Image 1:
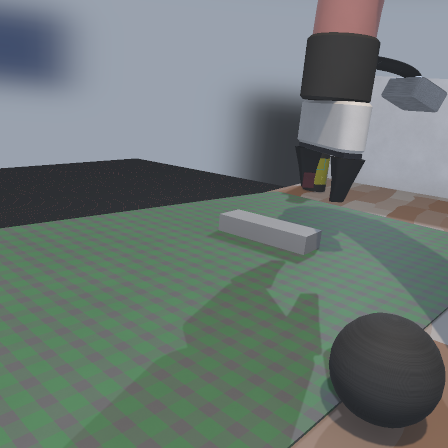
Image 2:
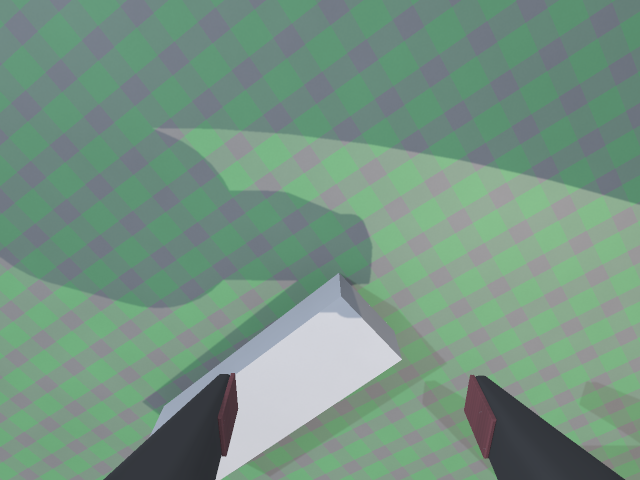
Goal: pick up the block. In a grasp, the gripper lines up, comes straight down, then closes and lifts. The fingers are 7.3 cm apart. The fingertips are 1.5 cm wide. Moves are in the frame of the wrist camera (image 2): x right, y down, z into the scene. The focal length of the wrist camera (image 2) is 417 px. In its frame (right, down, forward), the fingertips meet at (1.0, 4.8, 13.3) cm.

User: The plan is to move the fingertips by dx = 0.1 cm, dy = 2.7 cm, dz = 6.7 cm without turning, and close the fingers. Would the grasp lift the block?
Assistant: No.

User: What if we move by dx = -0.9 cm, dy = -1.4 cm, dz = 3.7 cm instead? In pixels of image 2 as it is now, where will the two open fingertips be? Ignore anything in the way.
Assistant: (232, 323) and (411, 324)

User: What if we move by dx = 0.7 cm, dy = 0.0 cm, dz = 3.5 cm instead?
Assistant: (271, 359) and (453, 360)

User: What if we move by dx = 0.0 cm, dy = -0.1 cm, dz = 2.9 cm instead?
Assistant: (251, 361) and (440, 362)
